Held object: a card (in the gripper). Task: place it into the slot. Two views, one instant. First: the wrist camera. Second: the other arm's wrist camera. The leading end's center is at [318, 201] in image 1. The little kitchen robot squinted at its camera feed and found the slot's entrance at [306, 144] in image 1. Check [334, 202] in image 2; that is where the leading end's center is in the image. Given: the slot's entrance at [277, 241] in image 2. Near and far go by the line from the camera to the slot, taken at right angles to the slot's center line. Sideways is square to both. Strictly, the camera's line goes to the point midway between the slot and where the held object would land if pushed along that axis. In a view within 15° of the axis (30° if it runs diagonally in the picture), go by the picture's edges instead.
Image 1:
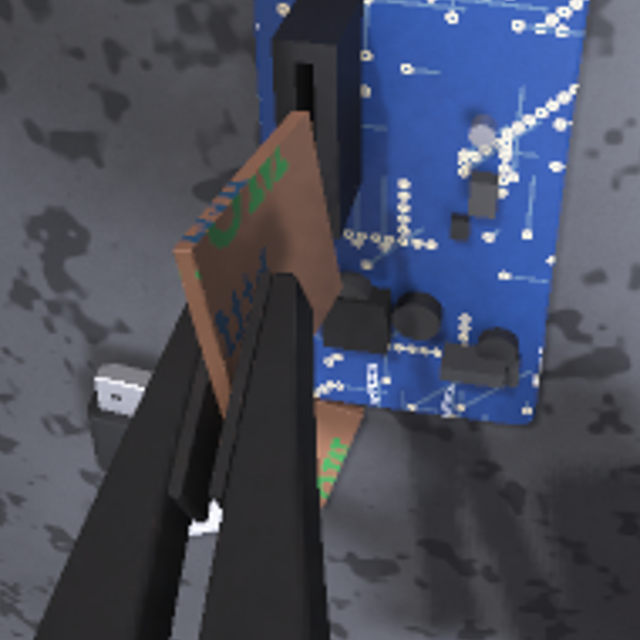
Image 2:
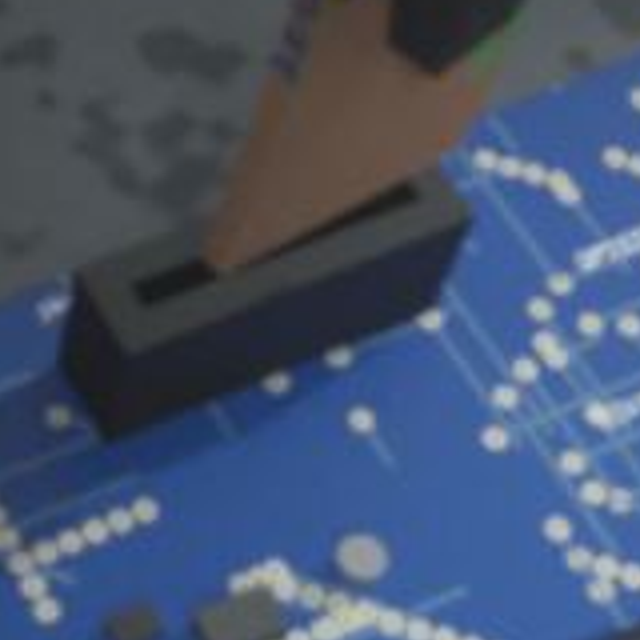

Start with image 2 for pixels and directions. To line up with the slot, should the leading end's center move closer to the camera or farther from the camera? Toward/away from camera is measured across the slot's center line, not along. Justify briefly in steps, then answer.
Image 2: leading end at [334, 202], slot at [277, 241]
Image 1: leading end at [318, 201], slot at [306, 144]
Let g be the gap along the axis, d the offset away from image 2's camera, and s the offset to the right in image 2
s ≈ 2.9 mm
In image 2 it looks 3.8 mm out along the axis: 0.59 g + 0.81 d - 0.01 s = 3.8
In image 1 it looks 5.6 mm out along the axis: 0.62 g - 0.32 d - 0.72 s = 5.6
Solving: g = 10.8 mm, d = -3.1 mm
So: Farther

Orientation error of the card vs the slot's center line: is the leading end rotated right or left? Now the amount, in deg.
Left, 2°

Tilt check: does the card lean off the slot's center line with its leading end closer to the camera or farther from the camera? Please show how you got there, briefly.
If it were straight, the card would be seen about 37° from end-on
It's seen about 47° from end-on
Its back end leans 47 - 37 = 10° farther from the camera, so its leading end points closer to the camera
So: Closer

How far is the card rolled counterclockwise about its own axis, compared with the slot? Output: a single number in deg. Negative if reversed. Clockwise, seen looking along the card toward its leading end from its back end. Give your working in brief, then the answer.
Across its leading end, its midline runs from [323, 193] to [344, 212]
Matched to the slot, that would run from [326, 192] to [342, 213]
So it's rolled about 11° counterclockwise
So: 11

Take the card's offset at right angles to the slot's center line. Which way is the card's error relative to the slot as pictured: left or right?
Right

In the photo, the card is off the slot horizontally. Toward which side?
The right side

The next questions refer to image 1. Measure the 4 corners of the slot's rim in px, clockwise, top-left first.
[294, 62], [313, 64], [319, 219], [301, 217]

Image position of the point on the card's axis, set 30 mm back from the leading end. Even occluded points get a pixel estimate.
[219, 345]

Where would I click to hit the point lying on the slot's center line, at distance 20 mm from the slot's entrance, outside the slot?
[262, 243]

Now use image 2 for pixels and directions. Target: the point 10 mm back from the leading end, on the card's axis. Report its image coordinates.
[376, 101]

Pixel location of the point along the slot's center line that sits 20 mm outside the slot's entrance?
[332, 75]

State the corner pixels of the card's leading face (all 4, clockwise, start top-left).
[200, 257], [439, 132], [460, 150], [221, 277]

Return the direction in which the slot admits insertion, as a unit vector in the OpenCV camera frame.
[-0.01, 0.52, 0.85]

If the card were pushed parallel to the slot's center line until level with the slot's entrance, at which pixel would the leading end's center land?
[303, 286]

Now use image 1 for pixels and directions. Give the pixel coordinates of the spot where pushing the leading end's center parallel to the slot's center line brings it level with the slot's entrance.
[339, 150]
